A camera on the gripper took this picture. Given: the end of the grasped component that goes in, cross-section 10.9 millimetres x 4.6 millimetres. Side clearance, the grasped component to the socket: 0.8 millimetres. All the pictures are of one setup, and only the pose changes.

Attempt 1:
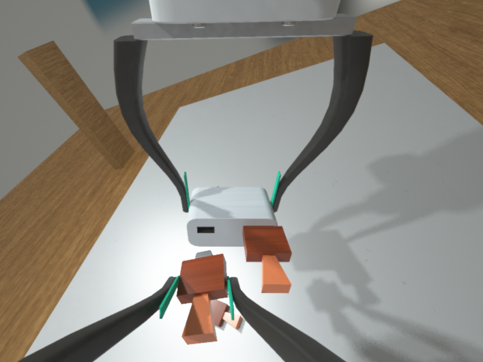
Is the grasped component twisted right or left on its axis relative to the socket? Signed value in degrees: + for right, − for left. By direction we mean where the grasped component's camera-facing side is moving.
-14.9
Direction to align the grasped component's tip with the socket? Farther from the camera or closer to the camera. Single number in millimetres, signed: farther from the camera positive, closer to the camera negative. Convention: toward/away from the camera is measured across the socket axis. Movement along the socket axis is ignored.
-4.6
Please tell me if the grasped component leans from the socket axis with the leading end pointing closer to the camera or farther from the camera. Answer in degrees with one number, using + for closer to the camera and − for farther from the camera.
-2.6
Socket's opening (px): (205, 230)
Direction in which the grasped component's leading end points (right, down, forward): [0.02, -0.55, 0.84]

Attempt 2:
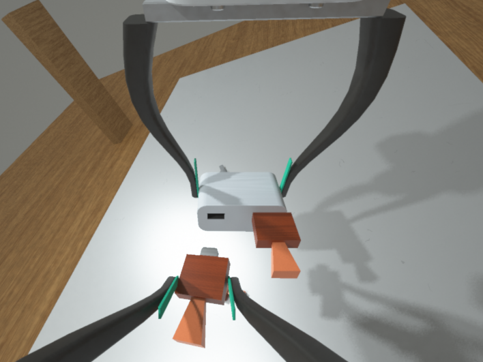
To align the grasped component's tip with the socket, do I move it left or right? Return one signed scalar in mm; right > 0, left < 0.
+3.1
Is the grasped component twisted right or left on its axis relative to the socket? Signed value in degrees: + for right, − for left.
-10.1
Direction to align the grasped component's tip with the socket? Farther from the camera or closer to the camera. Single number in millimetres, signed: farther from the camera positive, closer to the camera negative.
-2.3
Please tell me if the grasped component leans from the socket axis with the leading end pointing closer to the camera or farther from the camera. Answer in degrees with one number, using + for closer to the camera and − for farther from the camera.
+6.4
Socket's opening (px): (215, 216)
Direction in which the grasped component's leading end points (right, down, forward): [0.20, -0.74, 0.64]

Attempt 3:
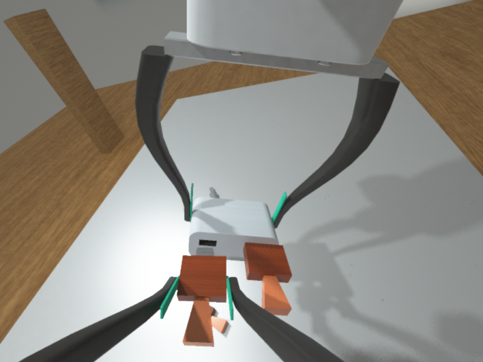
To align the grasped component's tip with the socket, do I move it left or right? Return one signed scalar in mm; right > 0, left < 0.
+1.4
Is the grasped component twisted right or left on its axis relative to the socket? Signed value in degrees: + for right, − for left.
-6.4
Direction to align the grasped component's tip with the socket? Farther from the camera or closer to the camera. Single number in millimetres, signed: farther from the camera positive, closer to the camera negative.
+7.2
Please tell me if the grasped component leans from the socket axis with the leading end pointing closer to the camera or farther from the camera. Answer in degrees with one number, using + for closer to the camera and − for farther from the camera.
+7.9
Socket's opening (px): (207, 243)
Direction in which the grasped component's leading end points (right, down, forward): [0.04, -0.71, 0.71]

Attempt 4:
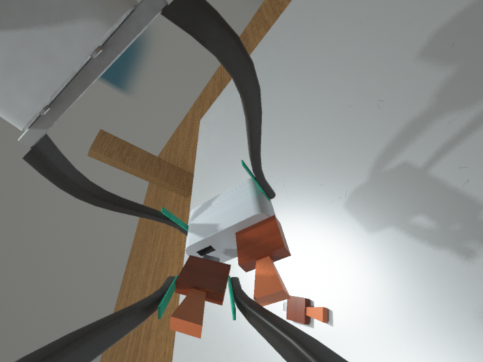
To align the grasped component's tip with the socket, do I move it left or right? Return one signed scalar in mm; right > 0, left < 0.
-4.3
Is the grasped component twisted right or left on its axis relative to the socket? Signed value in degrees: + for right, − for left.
+39.4
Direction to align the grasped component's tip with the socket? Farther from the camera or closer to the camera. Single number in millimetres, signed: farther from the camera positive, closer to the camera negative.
-0.6
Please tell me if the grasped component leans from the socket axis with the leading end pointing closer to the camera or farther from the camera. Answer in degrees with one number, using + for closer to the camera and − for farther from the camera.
-16.4
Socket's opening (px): (205, 251)
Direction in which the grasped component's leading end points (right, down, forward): [0.23, -0.34, 0.91]

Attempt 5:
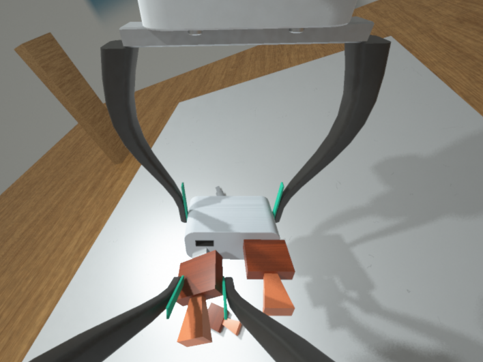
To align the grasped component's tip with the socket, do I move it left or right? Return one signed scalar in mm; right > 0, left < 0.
+1.6
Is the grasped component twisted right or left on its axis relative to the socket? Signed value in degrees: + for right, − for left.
-31.4
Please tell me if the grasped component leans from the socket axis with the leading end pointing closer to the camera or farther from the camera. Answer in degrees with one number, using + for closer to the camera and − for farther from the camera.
+2.2
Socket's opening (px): (204, 243)
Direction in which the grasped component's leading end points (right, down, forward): [0.03, -0.63, 0.77]

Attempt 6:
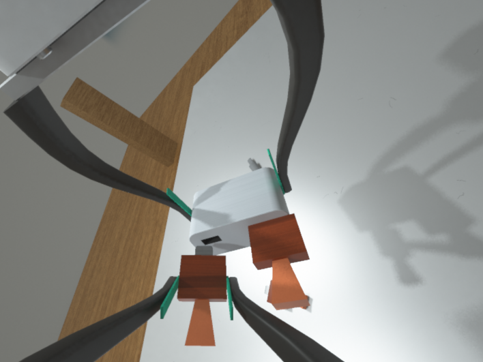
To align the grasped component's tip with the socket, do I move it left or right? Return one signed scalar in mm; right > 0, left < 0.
+4.3
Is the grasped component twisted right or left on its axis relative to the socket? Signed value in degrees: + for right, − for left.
+25.4
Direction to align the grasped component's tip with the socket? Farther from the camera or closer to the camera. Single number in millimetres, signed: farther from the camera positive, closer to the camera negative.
-1.7
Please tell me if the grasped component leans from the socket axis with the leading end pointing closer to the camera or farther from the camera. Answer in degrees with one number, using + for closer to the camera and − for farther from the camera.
+10.2
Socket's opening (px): (211, 240)
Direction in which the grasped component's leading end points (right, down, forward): [0.02, -0.81, 0.58]
